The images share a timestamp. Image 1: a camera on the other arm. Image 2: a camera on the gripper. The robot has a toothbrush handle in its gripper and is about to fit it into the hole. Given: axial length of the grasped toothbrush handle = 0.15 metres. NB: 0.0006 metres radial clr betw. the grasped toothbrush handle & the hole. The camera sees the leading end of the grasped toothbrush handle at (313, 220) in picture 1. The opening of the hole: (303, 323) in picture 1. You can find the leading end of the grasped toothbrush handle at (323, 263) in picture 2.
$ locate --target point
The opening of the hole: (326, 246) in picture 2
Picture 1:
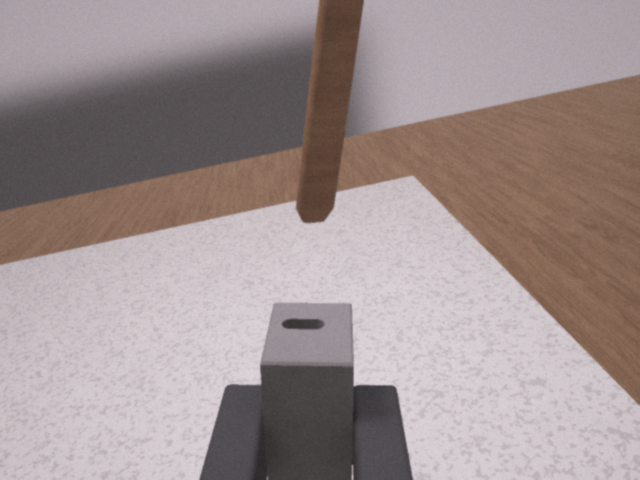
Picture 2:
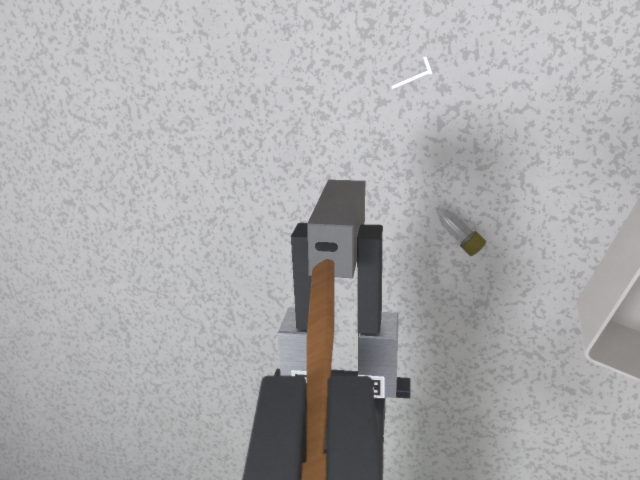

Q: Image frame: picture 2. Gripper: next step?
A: Tilt the toothbrush handle's tail end 7.2° left and 2.6° away from the camera, pivoting on its leading end. Roll it 31.3° clockwise, as seen from its tail end. Move the toothbrush handle 1.4 mm left and 6.1 mm away from the camera. Then push it straight in.
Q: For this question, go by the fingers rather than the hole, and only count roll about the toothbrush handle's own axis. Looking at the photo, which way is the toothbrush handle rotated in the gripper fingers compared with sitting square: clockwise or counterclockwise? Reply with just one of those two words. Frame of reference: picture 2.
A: counterclockwise
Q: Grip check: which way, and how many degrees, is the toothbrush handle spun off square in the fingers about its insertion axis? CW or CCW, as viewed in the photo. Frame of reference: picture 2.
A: CCW 31.3°
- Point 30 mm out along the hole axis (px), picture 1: (300, 231)
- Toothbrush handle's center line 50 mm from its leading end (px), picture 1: (337, 34)
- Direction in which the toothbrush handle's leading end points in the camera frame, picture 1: [-0.12, 0.91, 0.41]
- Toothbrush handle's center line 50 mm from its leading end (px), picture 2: (321, 318)
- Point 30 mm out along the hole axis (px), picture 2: (317, 271)
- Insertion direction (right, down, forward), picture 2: [0.16, -0.41, 0.90]
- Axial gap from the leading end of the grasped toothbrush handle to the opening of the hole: 31.1 mm
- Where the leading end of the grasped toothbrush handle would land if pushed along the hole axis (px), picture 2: (332, 238)
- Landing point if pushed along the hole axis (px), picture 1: (314, 314)
